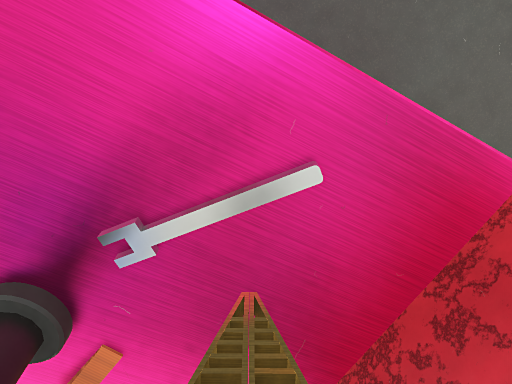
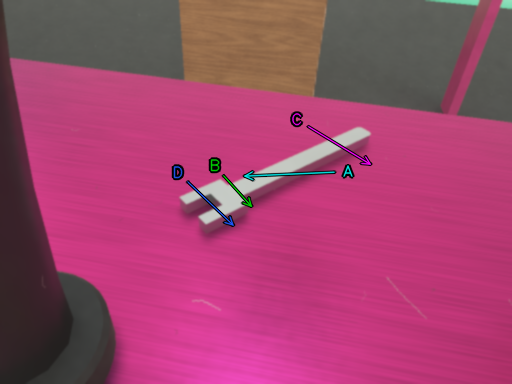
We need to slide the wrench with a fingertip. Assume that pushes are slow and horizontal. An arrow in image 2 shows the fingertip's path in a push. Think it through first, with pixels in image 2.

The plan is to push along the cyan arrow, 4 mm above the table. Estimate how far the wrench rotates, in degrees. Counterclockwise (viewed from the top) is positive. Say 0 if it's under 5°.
Center of mass: [282, 172]
Path: [334, 172] to [244, 176]
Looking along the push, its line passes 2 mm left of the center of mass.
That leaves almost no lever to turn it.
Answer: 0
